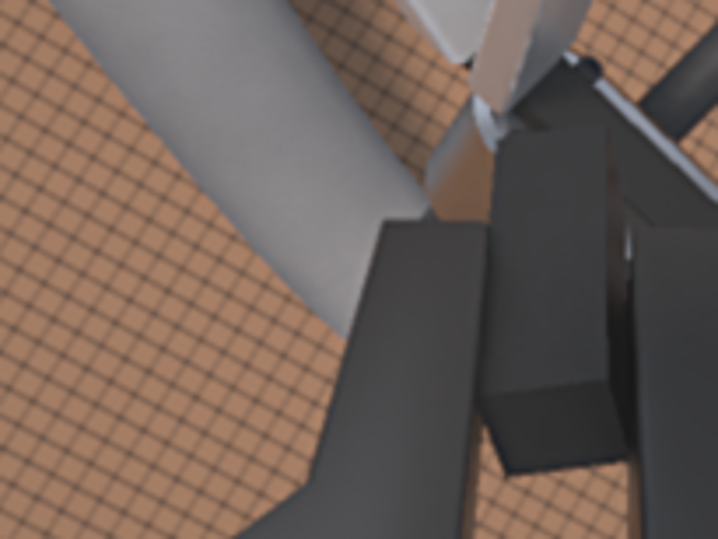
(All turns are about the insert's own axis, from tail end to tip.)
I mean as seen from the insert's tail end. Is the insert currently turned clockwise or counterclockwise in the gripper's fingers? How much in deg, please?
Counterclockwise, 13.5°
